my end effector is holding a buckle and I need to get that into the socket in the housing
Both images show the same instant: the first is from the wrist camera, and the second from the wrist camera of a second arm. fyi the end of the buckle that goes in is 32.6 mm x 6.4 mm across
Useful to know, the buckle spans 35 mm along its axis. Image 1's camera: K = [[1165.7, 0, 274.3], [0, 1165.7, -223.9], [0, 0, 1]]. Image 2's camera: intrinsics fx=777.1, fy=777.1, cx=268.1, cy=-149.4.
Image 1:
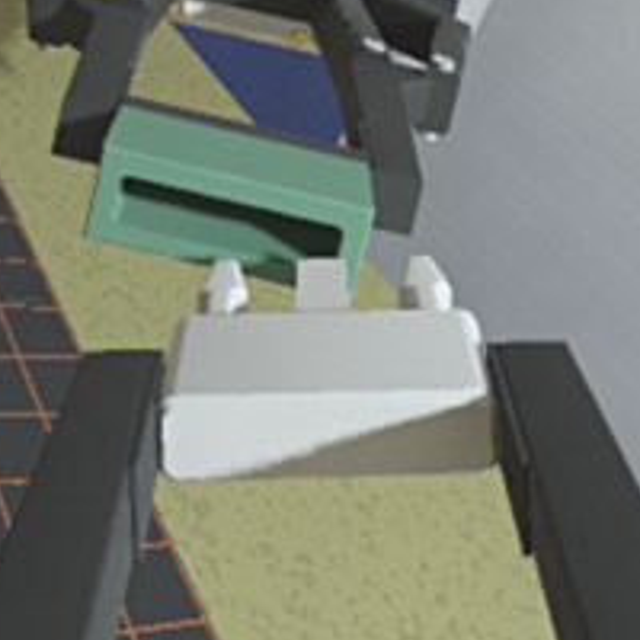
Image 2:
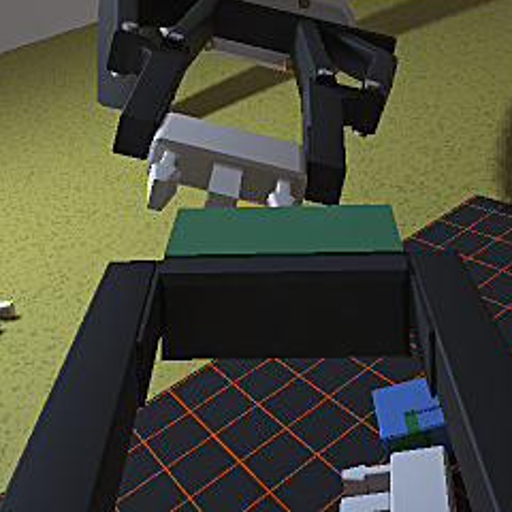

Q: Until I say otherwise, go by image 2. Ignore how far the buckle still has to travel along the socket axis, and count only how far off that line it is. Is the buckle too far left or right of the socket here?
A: left
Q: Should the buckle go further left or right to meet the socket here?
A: right
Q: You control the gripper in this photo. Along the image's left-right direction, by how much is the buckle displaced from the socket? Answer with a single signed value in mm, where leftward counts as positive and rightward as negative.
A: +14 mm
